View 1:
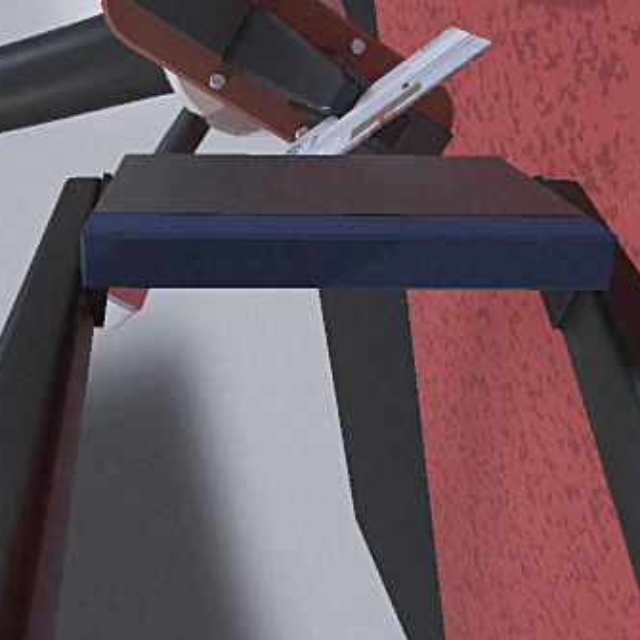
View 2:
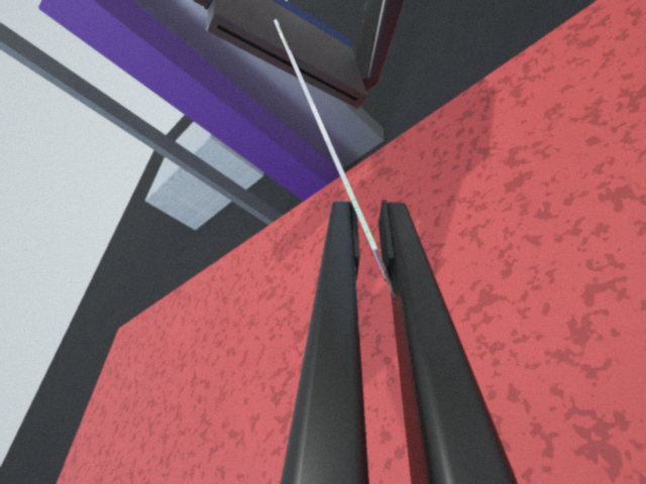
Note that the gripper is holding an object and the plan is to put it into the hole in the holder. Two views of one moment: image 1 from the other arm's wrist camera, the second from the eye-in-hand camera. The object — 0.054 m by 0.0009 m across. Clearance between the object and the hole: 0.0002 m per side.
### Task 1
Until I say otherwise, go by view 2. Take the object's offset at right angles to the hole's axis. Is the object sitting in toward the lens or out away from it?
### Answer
out

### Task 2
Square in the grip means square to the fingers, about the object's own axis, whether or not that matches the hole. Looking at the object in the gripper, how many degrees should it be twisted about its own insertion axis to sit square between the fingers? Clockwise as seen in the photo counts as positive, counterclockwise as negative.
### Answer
19°

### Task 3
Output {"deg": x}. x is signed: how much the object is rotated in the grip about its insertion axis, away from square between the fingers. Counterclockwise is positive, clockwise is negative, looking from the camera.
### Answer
{"deg": 19}

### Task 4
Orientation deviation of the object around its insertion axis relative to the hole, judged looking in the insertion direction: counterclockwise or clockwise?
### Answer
clockwise

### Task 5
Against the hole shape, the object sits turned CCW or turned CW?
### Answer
CW

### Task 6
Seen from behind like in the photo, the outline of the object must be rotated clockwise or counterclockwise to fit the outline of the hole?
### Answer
counterclockwise

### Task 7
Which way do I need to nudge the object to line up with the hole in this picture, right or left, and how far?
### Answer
Left, 2.6 mm

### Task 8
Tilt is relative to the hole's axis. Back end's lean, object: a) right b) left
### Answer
a

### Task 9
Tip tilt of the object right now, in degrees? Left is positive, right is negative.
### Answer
+9°

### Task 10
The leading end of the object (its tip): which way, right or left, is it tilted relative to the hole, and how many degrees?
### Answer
Left, 9°

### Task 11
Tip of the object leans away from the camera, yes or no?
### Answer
No

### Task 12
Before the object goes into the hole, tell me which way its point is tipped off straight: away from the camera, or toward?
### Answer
Toward
